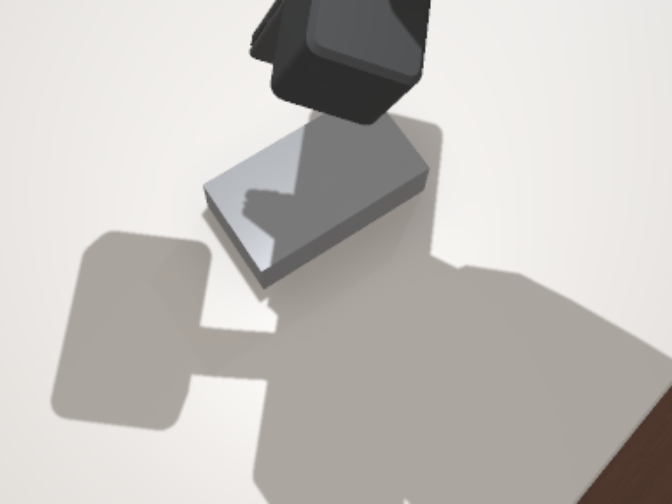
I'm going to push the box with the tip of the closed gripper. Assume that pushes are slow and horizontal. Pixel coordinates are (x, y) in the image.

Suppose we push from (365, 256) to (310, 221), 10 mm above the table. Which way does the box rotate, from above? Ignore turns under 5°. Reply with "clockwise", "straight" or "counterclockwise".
clockwise
